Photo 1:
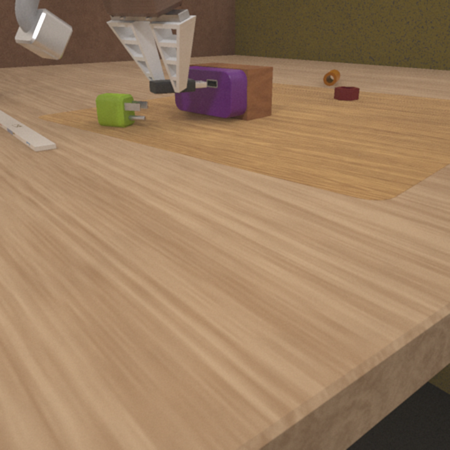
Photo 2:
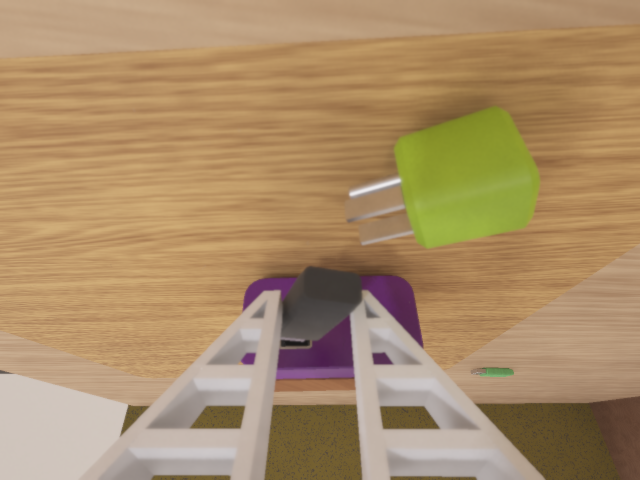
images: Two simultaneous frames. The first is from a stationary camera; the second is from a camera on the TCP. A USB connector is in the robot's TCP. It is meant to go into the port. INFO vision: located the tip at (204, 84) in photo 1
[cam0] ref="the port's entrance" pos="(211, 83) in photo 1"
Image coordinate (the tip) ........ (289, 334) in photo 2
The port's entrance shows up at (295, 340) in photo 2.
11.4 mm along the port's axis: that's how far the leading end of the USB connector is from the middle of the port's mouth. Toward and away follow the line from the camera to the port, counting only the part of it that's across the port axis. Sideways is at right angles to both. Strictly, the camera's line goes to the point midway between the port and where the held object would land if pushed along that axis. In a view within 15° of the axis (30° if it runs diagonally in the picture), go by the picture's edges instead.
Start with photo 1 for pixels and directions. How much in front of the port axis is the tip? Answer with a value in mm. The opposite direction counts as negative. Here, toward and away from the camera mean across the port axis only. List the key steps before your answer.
Photo 1: tip at (204, 84), port at (211, 83)
Photo 2: tip at (289, 334), port at (295, 340)
Let g be the gap along the axis, d the offset away from photo 1's camera, and s the offset downward in photo 1
s ≈ -0.5 mm
In photo 1 it looks 7.1 mm out along the axis: 0.71 g + 0.7 d = 7.1
In photo 2 it looks -1.5 mm across the axis (right is positive): 0.99 d + 0.16 s = -1.5
Solving: g = 11.4 mm, d = -1.4 mm
Answer: 1.4
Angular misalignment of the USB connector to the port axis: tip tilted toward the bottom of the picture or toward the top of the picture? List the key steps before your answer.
Tip at (204, 84)
30 mm back along its center line: (173, 86)
If it were straight, that would be at (179, 87)
The difference has a component of 1.9 px toward the top of the picture
At about 1.19 px/mm, that's 1.9 / 1.19 = 1.6 mm
Its rear end leans asin(1.6 / 30) = 3° that way, so its tip points toward the bottom of the picture
Answer: down
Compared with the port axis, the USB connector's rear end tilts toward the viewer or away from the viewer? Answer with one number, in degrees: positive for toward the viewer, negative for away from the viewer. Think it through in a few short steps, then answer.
If it were straight, the USB connector would be seen about 46° from end-on
It's seen about 66° from end-on
Its rear end leans 66 - 46 = 20° away from the viewer, so its tip points toward the viewer
Answer: -20
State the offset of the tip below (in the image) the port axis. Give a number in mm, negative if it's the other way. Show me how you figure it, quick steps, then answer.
Tip at (204, 84), port at (211, 83)
Gap along the axis ≈ 11.4 mm
Pushed straight in, it lands at (212, 82)
Its miss has a component of 0.5 px toward the top of the picture
Scale that way ≈ 1.12 px/mm
Offset = 0.5 / 1.12 = 0.4 mm
Answer: -0.4
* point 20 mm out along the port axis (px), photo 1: (196, 85)
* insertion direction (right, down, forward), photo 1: [0.69, -0.29, 0.66]
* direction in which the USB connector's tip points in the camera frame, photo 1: [0.89, -0.18, 0.41]
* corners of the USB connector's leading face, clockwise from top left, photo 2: (274, 327), (304, 330), (303, 341), (274, 338)
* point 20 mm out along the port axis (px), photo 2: (290, 326)
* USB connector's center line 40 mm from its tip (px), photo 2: (322, 297)
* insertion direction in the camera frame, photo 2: [0.02, 0.53, 0.85]
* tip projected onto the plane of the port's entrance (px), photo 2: (292, 342)
